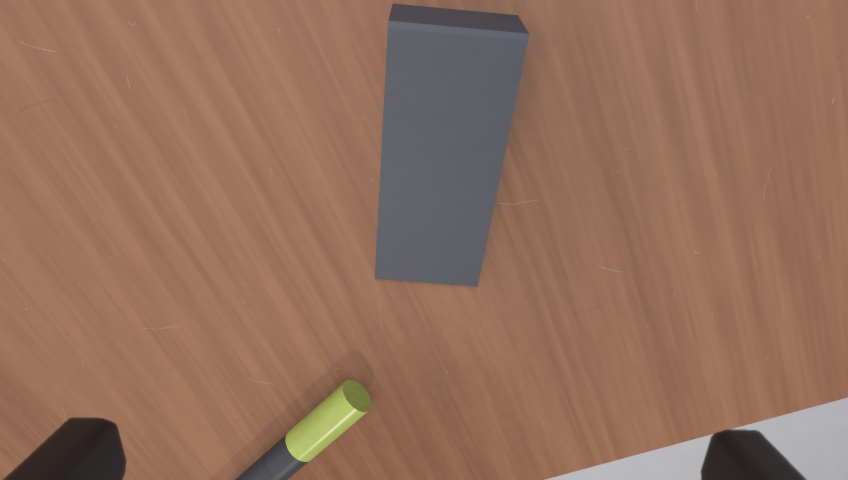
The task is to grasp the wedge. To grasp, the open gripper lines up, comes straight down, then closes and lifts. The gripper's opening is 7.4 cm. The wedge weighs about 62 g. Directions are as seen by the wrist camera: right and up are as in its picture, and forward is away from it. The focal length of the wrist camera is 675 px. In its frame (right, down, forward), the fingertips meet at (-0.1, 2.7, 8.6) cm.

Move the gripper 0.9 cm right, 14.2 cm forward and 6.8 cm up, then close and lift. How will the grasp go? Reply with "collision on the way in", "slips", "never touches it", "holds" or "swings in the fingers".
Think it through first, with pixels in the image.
Open fingertips: (338, 113) and (557, 118)
Their height above the table: 1.0 cm
Way in: clear.
The fingers overlap it by 1.2 cm from their tips.
Width at the pads: 4.1 cm
Once gripped, the pads press on it head-on.
Weight: about 62 g
Center of mass: (444, 130), 0.5 cm horizontally from the middle of where it's gripped
The pads can hold that.
Answer: holds

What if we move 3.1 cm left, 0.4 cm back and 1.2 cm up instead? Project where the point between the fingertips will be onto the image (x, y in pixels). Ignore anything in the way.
(154, 357)

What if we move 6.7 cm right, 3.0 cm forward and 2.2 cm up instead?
(811, 268)

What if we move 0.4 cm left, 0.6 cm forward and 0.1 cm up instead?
(384, 426)

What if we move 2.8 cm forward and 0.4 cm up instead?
(417, 371)

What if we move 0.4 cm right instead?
(443, 449)

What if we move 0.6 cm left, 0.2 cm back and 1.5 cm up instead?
(363, 332)
